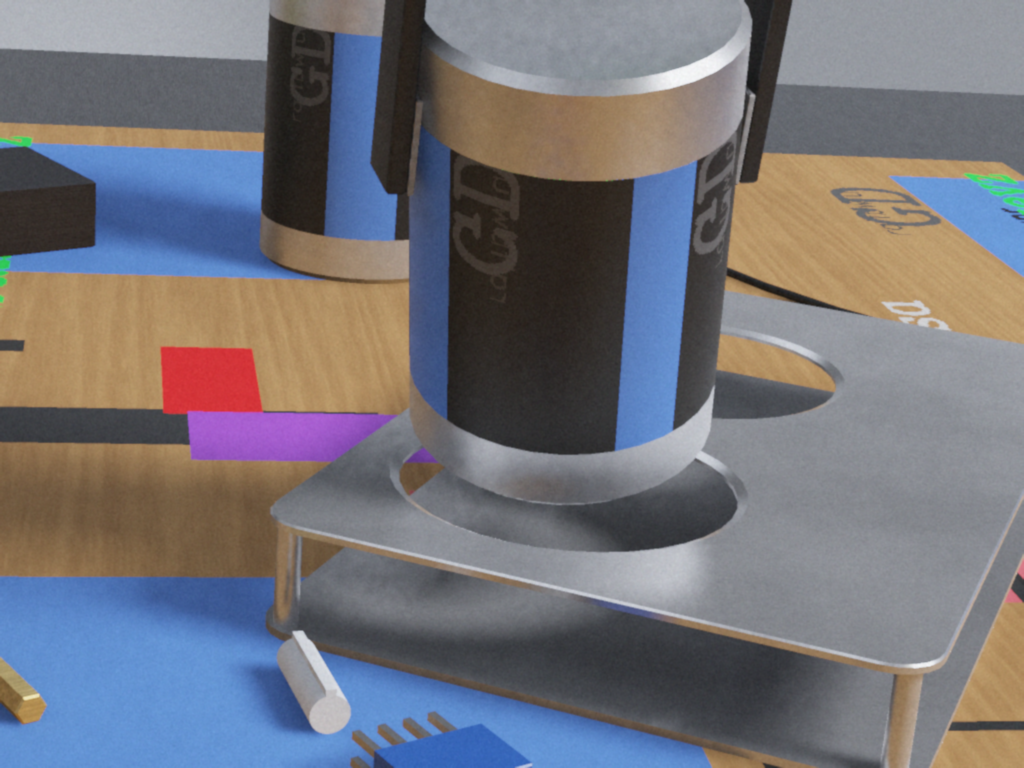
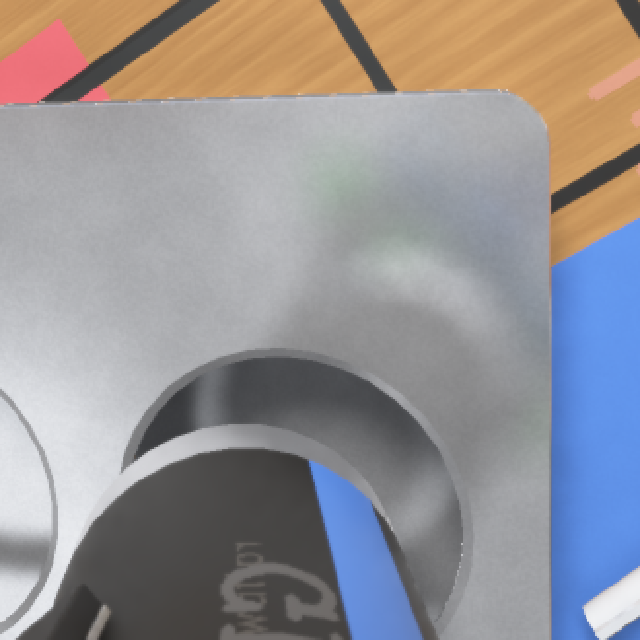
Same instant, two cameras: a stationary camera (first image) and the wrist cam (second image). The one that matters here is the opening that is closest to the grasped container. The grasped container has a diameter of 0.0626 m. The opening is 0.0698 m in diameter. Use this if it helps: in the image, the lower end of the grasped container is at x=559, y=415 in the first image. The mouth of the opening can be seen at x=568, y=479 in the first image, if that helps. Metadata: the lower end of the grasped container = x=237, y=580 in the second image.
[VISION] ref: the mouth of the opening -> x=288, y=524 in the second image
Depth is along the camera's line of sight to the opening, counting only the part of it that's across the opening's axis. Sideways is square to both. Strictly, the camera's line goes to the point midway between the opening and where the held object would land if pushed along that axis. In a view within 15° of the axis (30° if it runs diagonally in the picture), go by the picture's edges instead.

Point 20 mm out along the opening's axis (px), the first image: x=577, y=387
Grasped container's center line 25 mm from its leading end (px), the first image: x=564, y=316
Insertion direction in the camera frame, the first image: [-0.08, 0.94, 0.33]
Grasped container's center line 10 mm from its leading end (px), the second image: x=237, y=610
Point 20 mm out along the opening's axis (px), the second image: x=263, y=585
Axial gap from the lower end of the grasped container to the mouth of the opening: 11 mm
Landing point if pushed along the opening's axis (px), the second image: x=251, y=549
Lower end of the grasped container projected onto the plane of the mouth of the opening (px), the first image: x=555, y=462
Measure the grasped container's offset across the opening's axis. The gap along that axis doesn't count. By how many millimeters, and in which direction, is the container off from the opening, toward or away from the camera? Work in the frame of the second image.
9 mm away from the camera
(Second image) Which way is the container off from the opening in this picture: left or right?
left
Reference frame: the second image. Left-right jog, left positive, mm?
-5 mm
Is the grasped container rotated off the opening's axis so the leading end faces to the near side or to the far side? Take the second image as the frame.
Far side
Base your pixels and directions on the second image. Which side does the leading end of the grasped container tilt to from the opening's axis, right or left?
Left
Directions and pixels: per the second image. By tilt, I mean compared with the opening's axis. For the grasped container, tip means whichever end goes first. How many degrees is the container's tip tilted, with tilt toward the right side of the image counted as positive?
-14°
